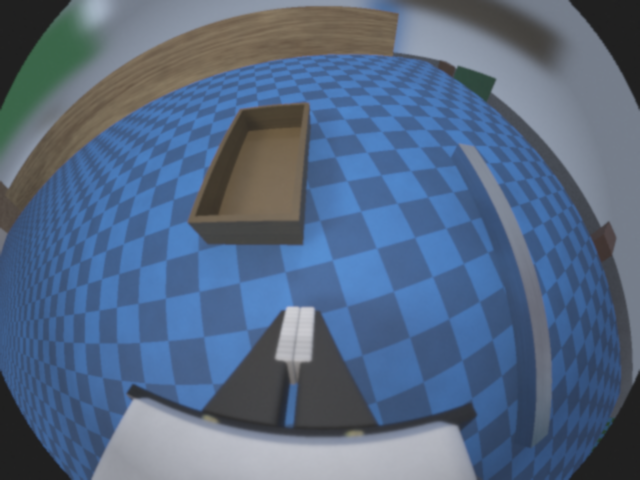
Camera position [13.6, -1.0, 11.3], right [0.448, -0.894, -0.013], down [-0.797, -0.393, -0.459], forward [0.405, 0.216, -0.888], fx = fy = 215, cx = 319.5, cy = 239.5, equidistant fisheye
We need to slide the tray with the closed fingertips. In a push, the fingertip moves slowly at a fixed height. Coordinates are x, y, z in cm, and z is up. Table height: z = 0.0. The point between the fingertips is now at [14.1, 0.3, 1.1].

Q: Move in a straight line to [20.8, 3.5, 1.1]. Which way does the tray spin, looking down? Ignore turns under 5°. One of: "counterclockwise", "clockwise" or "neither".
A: counterclockwise
